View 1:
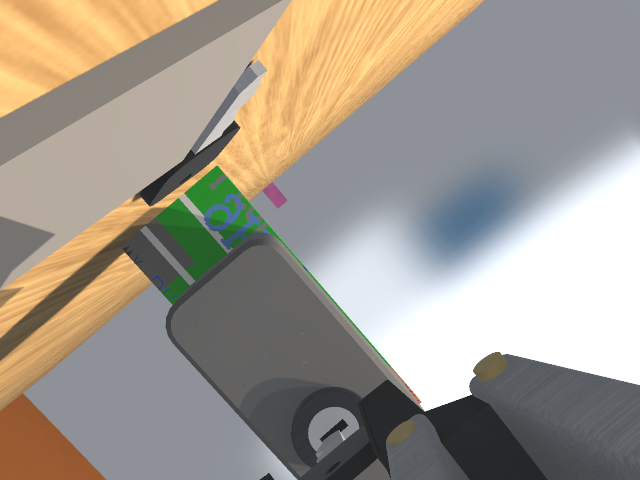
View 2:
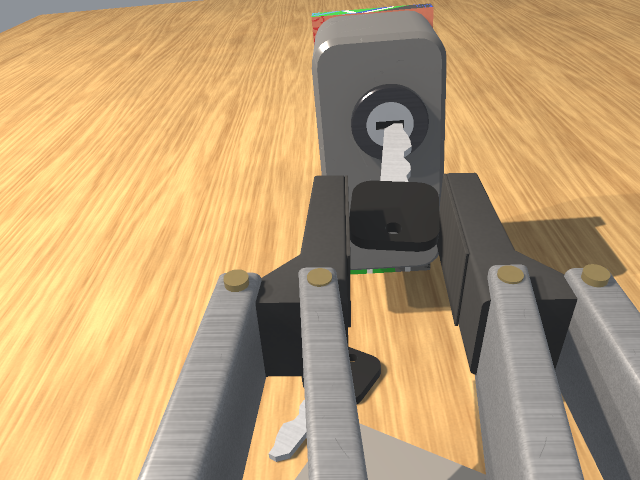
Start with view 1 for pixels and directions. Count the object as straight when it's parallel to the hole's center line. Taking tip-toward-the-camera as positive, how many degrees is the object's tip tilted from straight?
-15 degrees

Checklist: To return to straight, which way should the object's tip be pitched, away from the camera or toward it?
The tip should be pitched 15° toward the camera.

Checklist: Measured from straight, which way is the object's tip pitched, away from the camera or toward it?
The tip is pitched 15° away from the camera.

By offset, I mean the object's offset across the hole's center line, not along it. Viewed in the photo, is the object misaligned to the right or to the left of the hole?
Left

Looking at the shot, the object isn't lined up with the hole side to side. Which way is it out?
Left

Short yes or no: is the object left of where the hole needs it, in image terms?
Yes

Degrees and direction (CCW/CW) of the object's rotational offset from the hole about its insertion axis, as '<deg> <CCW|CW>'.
3 CW

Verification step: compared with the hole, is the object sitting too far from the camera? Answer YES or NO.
YES

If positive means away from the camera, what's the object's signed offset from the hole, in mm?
+1 mm
